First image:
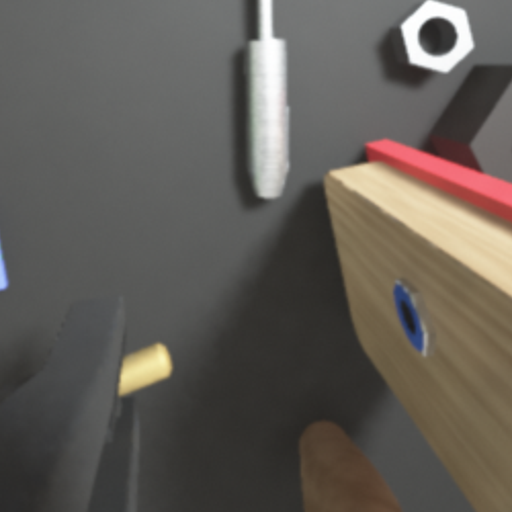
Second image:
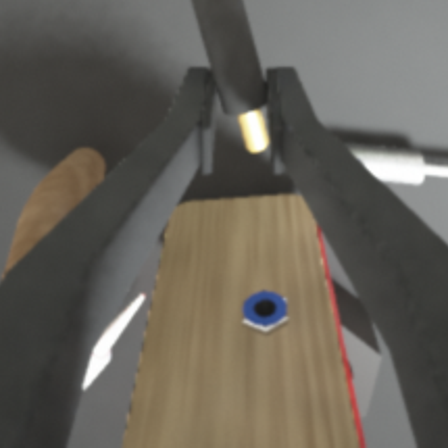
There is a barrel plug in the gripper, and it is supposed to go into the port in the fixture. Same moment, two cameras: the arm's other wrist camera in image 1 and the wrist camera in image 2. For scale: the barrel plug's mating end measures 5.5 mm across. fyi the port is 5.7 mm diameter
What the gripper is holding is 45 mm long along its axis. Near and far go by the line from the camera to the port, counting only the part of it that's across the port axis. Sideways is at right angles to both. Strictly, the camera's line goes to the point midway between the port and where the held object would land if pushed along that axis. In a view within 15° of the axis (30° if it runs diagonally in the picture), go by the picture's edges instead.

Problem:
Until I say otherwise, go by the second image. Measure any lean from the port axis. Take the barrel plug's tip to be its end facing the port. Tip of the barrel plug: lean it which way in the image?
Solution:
Left
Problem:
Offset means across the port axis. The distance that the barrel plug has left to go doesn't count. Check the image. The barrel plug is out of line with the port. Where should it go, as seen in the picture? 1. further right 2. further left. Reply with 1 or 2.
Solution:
2
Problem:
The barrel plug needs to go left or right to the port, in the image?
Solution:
Left
